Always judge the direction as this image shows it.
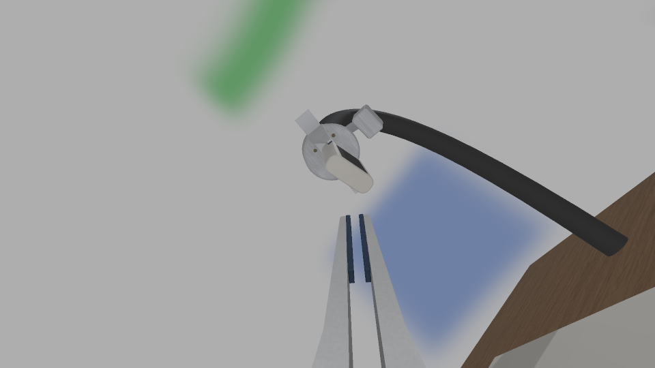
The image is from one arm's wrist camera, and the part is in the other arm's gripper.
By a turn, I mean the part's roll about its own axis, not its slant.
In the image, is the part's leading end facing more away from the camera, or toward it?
toward
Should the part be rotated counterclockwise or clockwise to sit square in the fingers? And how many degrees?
clockwise, 16°
